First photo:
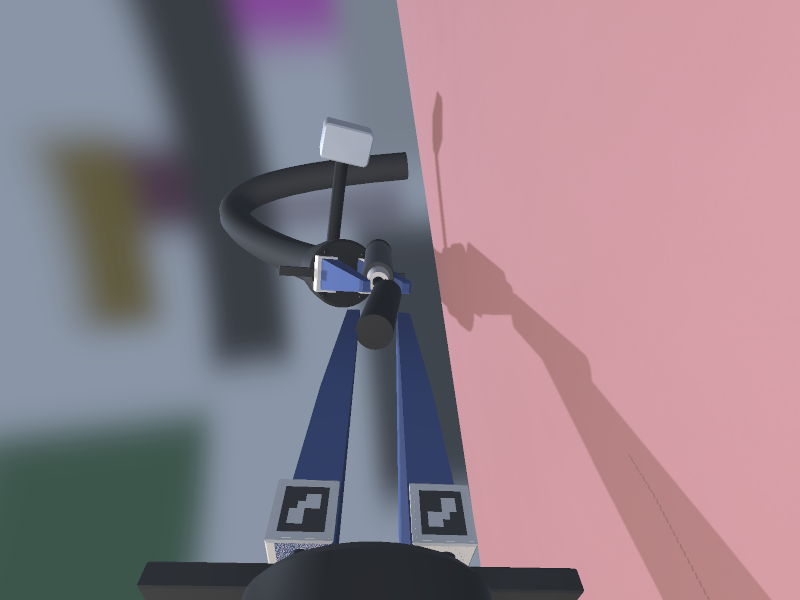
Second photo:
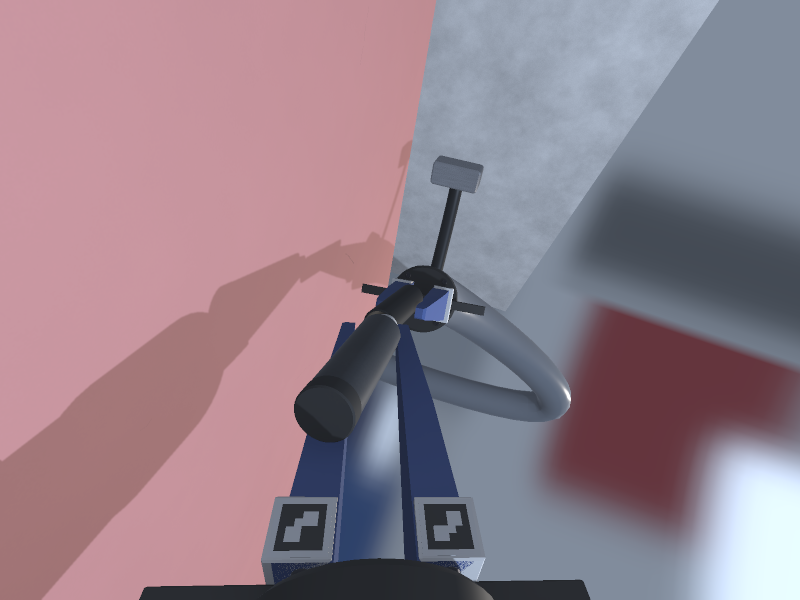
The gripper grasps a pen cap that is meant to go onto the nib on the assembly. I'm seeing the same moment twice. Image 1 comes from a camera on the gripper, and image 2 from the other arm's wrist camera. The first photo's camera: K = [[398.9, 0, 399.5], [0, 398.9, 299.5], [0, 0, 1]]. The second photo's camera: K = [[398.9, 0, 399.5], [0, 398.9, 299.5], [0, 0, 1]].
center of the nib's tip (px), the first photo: (378, 285)
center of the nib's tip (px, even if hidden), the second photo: (388, 321)
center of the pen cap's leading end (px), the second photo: (378, 324)
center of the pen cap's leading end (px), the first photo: (386, 293)
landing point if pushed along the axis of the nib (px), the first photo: (386, 292)
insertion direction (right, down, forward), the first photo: [-0.05, -0.34, 0.94]
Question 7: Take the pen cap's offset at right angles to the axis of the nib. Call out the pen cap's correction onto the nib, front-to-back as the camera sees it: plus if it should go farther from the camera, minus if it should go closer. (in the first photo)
-4.4 mm
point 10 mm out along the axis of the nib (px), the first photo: (378, 290)
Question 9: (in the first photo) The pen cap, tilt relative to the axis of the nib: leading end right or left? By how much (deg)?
right, 6.8 deg
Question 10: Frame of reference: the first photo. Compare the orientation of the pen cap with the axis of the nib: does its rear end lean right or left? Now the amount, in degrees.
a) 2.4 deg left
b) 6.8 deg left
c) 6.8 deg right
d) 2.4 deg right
b
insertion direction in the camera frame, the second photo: [-0.20, 0.28, -0.94]
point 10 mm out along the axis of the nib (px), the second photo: (392, 315)
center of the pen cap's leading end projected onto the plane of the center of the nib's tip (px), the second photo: (377, 326)
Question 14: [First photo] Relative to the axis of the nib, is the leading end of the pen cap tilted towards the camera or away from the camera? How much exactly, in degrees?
away, 0.7 deg
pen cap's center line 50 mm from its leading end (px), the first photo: (376, 325)
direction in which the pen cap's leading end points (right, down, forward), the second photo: [-0.32, 0.26, -0.91]
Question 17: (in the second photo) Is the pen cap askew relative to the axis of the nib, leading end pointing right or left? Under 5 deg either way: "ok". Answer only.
left
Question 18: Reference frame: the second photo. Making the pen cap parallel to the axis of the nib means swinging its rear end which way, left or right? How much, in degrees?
left, 6.8 deg
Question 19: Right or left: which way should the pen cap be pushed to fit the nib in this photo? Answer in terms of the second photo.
It should be pushed to the right.
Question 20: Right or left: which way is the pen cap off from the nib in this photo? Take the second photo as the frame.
It's off to the left.
